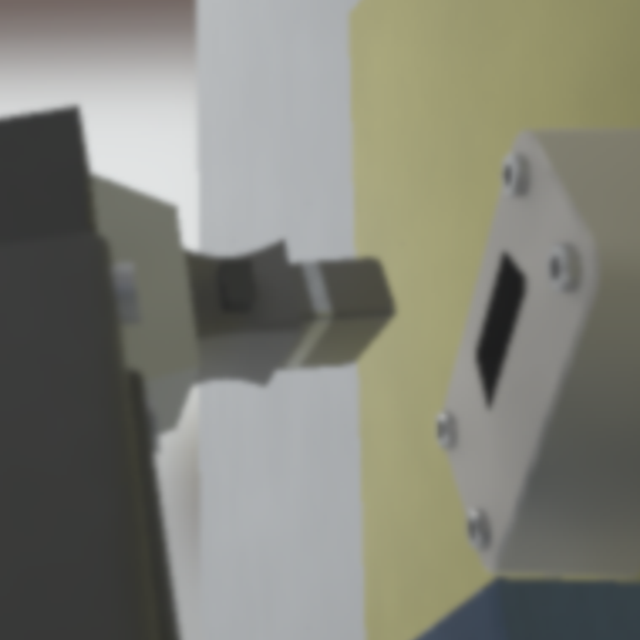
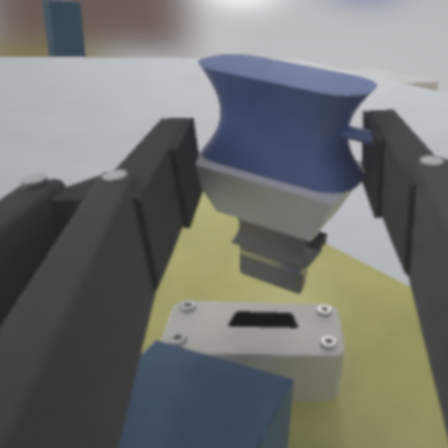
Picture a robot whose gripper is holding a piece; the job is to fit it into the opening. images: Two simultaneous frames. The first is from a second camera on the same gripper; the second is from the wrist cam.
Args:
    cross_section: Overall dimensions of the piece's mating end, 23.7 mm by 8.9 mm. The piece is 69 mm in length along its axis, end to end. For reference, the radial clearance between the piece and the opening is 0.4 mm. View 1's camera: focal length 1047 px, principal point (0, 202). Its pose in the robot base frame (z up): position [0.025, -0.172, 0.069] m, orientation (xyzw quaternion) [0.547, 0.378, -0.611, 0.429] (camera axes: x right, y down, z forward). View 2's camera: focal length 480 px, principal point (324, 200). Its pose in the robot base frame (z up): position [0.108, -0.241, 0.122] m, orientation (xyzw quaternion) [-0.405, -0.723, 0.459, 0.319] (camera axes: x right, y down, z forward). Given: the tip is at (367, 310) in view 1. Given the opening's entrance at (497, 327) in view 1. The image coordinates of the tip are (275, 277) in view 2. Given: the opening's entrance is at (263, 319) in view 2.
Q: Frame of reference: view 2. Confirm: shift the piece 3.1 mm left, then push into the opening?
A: No. Swing the piece's tail end 6 degrees away from the camera, pivoting on its tip. Turn it 28 degrees counterclockwise, as seen from its tail end. Then make that move, and push it straight in.
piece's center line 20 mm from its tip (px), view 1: (219, 321)
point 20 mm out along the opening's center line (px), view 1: (345, 326)
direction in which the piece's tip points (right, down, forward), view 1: [1.00, -0.08, -0.04]
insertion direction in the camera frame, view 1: [0.99, -0.01, -0.11]
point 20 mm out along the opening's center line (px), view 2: (266, 269)
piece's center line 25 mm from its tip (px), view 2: (278, 212)
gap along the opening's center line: 17.4 mm
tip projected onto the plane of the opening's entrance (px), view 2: (272, 319)
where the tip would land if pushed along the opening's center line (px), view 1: (503, 311)
